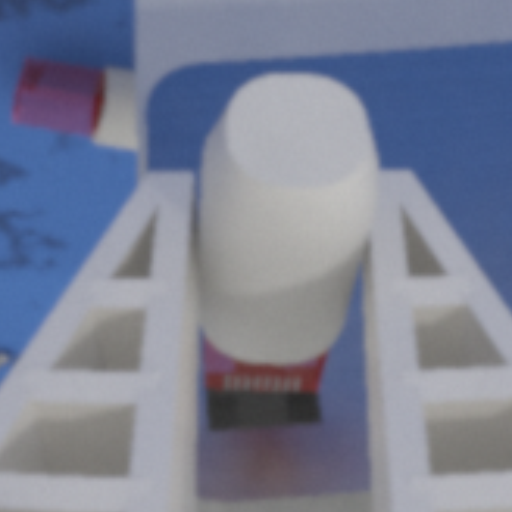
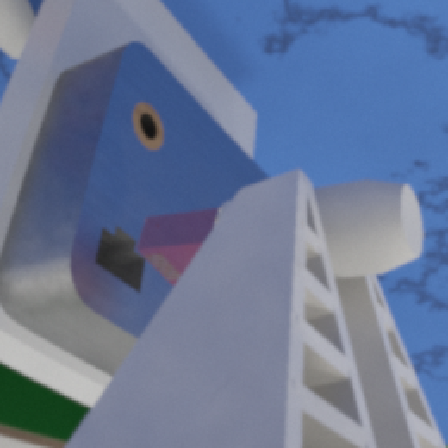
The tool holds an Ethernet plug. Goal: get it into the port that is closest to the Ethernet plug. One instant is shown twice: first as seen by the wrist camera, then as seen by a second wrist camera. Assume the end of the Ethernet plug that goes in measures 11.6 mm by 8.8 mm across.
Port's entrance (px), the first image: [262, 398]
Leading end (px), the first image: [260, 362]
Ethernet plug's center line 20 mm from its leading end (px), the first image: [274, 278]
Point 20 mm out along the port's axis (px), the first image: [258, 309]
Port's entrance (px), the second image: [121, 260]
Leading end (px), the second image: [158, 251]
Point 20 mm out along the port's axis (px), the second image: [213, 239]
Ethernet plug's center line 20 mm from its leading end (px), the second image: [261, 241]
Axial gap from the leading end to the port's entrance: 8.5 mm
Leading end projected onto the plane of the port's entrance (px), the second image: [121, 260]
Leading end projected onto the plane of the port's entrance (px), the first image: [262, 397]

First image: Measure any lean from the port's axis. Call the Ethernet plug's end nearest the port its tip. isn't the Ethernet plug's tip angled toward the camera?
no

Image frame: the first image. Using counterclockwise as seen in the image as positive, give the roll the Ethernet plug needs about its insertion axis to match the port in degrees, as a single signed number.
5

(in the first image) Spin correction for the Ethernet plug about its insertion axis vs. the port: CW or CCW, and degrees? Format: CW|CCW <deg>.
CCW 5

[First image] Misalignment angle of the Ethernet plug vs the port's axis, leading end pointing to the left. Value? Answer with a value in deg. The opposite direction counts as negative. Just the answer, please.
5

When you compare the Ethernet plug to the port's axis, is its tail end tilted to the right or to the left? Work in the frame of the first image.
Right
